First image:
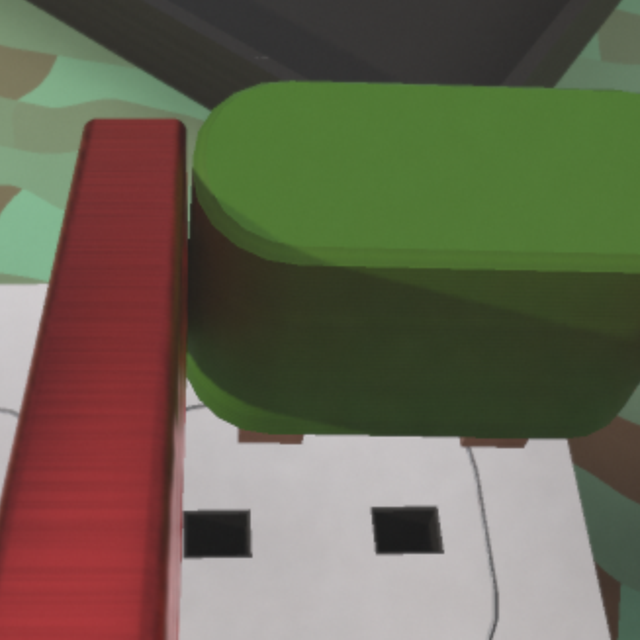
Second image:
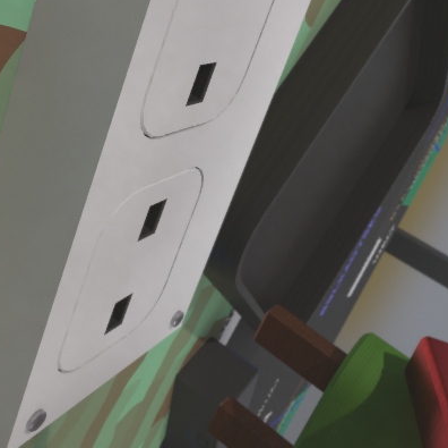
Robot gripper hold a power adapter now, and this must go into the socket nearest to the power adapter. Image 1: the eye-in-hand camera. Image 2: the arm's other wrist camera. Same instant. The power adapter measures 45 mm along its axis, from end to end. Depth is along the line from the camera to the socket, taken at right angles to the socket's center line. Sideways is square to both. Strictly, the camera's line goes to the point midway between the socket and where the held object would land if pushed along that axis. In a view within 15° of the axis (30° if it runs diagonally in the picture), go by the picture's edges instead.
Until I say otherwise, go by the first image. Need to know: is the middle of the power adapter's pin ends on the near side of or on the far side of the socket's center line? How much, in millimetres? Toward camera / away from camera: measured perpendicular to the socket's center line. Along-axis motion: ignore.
2 mm to the far side
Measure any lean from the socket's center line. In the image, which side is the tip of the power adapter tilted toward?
Left
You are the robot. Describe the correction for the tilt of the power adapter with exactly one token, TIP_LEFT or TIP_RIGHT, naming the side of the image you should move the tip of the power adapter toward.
TIP_RIGHT
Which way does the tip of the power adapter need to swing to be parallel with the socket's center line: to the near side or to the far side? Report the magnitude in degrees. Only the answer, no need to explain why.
0°
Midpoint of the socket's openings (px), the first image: (312, 531)
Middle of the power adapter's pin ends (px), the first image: (379, 428)
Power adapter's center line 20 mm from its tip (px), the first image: (412, 331)
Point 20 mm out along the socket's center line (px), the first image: (324, 459)
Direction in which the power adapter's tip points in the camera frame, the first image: [-0.04, 0.64, 0.77]
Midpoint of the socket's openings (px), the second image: (135, 268)
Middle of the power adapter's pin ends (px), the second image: (240, 367)
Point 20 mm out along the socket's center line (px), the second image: (219, 326)
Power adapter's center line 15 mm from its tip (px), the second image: (308, 420)
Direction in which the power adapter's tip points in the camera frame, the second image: [-0.81, -0.50, 0.32]
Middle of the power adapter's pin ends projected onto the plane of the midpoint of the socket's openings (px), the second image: (128, 289)
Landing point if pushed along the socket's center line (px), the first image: (355, 529)
